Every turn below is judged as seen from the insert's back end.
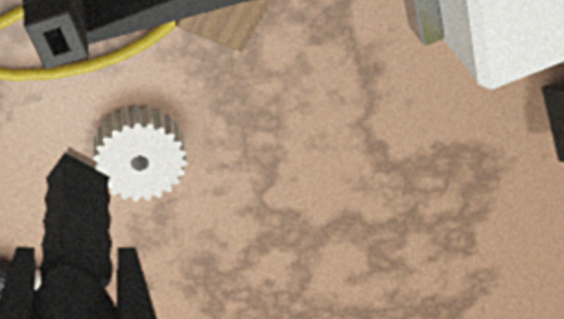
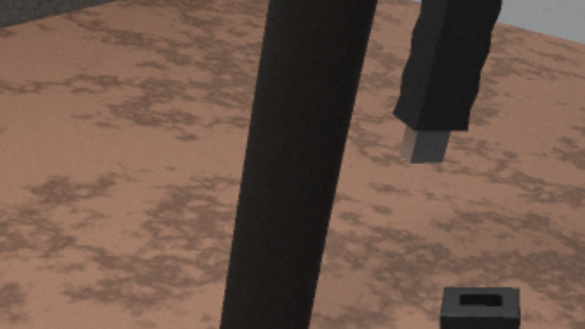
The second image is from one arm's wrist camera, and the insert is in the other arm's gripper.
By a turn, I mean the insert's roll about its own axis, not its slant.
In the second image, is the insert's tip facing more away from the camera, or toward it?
Away
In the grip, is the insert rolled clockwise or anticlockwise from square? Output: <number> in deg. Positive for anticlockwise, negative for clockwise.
-32
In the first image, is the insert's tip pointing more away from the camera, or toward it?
Away
